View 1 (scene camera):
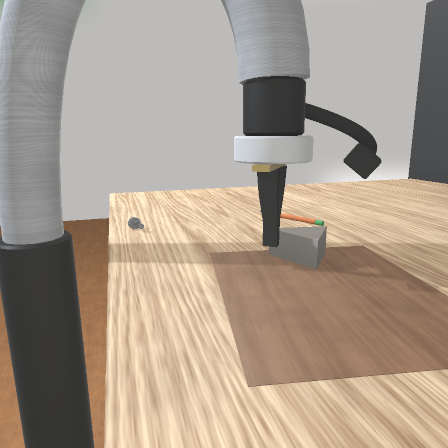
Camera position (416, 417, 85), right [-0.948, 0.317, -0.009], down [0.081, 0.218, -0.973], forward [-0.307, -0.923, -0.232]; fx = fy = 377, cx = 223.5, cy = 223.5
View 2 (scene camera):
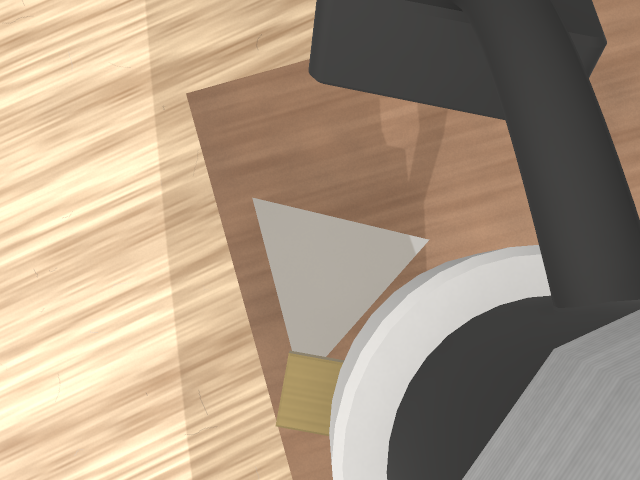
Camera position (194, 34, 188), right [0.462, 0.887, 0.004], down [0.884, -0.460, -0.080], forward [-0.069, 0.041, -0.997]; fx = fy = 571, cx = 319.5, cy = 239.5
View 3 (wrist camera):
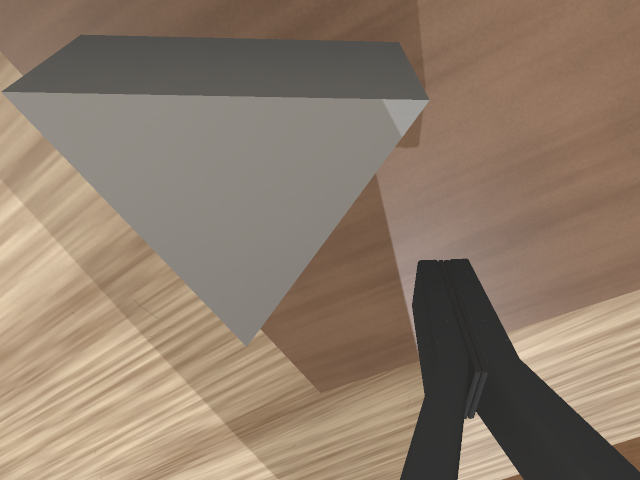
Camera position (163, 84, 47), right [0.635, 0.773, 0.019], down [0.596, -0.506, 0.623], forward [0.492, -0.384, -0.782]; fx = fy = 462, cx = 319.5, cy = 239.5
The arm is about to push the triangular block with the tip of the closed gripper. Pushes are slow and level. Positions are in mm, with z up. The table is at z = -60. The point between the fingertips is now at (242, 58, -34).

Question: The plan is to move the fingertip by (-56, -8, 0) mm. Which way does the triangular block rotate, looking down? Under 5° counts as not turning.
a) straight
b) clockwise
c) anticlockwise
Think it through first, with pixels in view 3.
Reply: The push goes from (439, 284) to (253, 143).
In view 3, it goes mostly left.
The center of mass is at (240, 162). Projected to the push's height, it's at (235, 185).
The push's line passes above the center of mass.
Pushing left, above the center of mass, turns it counterclockwise.
Answer: c

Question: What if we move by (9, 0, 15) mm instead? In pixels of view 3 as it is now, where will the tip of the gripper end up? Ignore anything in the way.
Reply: (474, 353)
